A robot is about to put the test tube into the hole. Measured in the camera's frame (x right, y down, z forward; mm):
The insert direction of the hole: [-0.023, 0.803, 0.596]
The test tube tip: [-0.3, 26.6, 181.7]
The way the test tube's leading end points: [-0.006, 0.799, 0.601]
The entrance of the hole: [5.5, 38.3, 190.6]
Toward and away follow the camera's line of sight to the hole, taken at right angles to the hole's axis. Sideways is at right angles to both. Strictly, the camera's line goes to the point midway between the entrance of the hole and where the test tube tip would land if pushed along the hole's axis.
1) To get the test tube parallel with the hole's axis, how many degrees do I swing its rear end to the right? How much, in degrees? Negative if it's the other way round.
1
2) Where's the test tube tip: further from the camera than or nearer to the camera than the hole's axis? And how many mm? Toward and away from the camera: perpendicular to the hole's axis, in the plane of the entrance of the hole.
0.4 mm nearer
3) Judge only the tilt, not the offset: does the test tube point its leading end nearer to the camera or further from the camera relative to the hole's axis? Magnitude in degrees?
0°
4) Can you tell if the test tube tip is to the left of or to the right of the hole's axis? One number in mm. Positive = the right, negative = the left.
-6.2
